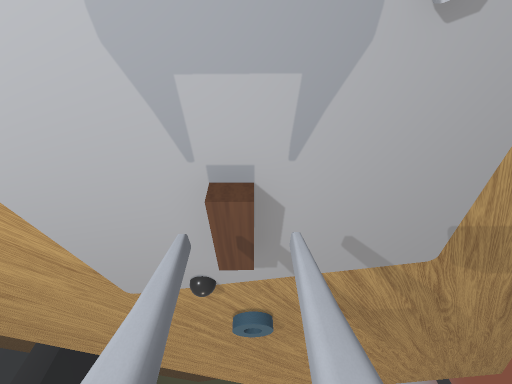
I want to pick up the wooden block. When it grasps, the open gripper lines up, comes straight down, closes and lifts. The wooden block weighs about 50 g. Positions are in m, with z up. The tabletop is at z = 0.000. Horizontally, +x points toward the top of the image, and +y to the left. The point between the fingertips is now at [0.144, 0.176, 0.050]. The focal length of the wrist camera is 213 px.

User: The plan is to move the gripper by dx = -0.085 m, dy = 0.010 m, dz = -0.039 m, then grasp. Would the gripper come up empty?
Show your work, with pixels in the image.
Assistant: Open fingertips: [204, 257] and [267, 256]
Their height above the table: 0.011 m
Way in: clear.
The fingers overlap it by 0.012 m from their tips.
Width at the pads: 0.036 m
Once gripped, the pads press on it head-on.
Weight: about 50 g
Center of mass: [234, 231], 0.045 m horizontally from the middle of where it's gripped
The pads can hold that.
Answer: No.

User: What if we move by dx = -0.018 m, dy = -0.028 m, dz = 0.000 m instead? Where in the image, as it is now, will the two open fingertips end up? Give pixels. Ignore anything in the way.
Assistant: [233, 254] and [326, 253]

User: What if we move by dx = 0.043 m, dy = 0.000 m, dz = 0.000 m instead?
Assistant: [172, 191] and [298, 190]
